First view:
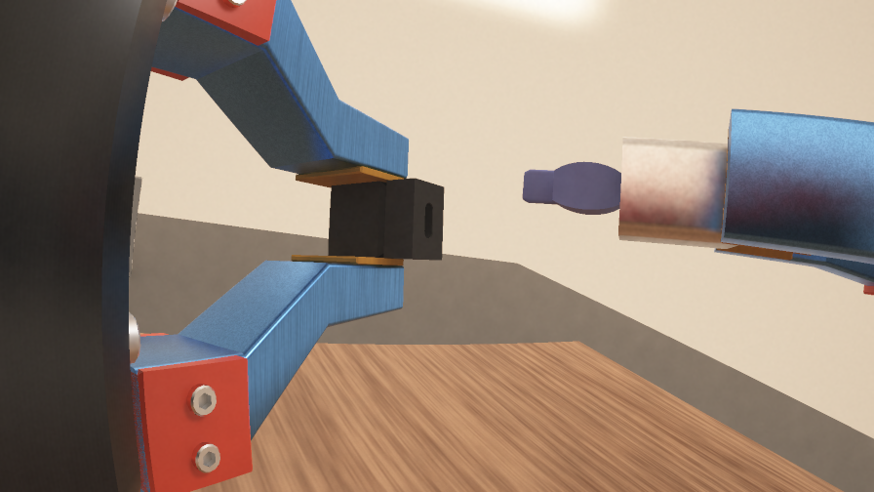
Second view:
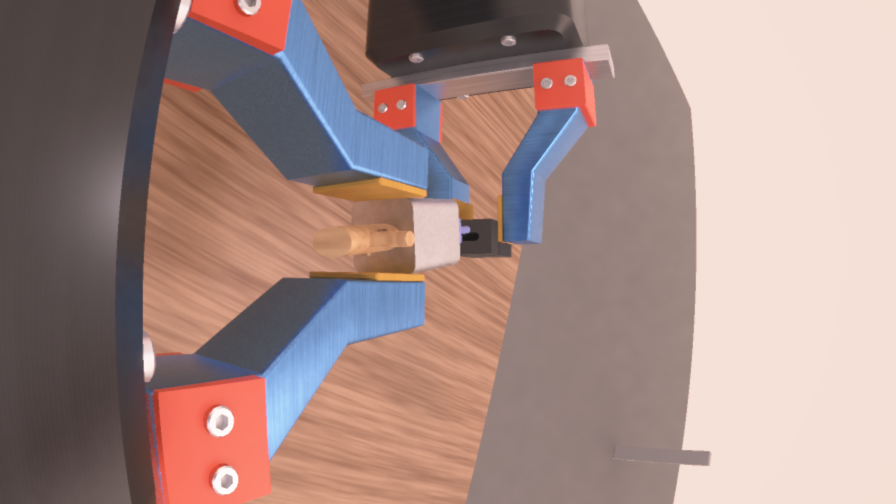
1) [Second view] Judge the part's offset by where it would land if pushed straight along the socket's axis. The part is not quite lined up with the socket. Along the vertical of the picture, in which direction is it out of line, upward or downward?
Upward

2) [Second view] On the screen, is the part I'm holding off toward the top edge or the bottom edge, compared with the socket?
top

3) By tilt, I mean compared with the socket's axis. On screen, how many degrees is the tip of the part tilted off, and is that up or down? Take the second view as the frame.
8.9°, up

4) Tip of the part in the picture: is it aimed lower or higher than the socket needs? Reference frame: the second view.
higher

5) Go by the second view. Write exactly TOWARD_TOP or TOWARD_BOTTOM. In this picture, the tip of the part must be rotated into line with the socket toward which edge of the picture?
TOWARD_BOTTOM

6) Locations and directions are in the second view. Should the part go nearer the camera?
No

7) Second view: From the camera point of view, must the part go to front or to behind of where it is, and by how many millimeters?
To behind, 6 mm

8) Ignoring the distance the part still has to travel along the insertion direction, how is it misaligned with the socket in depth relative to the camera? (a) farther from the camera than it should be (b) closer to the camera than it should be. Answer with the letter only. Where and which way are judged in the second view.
b

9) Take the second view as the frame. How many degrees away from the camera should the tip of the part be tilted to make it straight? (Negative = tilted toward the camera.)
1.7°
